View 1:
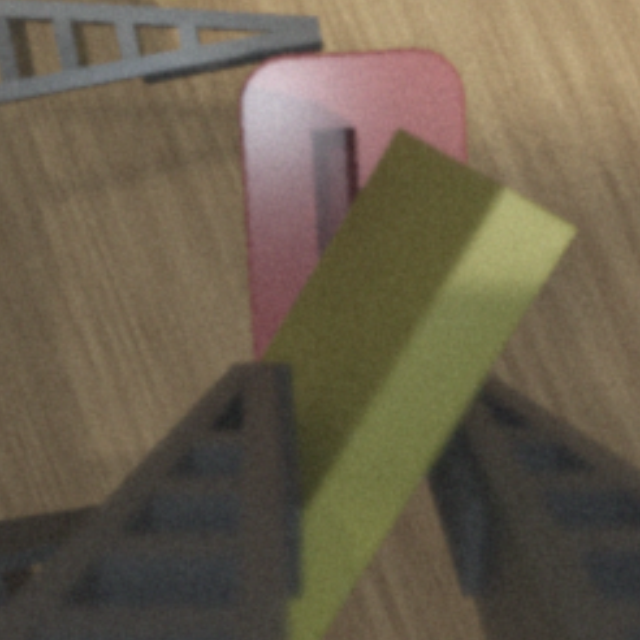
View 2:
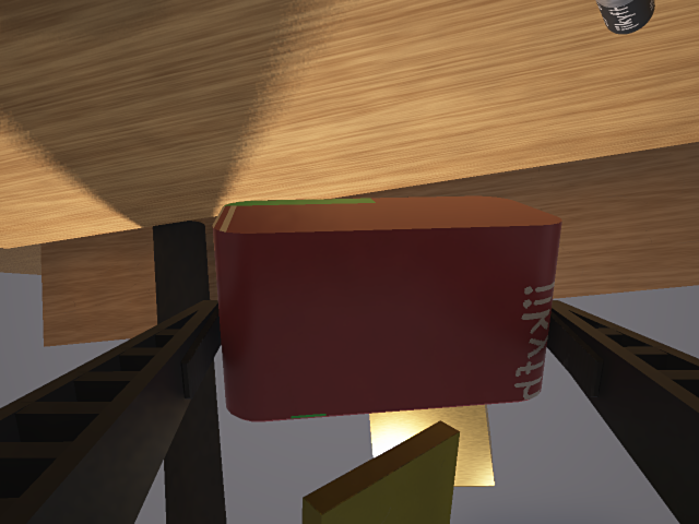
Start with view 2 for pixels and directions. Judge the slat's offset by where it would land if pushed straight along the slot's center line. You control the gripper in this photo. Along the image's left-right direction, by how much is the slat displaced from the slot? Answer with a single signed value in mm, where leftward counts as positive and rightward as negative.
-3.2 mm
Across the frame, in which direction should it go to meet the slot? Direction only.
left
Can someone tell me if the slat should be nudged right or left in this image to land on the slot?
It should be nudged left.
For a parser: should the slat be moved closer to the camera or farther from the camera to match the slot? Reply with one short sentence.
It should be moved farther from the camera.
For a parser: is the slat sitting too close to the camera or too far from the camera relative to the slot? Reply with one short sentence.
It is too close to the camera.
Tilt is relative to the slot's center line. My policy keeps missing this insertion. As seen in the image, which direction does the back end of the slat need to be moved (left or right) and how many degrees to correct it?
Right, 2 degrees
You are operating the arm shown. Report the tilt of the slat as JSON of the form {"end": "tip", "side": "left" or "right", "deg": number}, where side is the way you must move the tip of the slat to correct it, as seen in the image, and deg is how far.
{"end": "tip", "side": "left", "deg": 2}
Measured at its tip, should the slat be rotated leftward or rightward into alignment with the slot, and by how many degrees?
Leftward, 2°
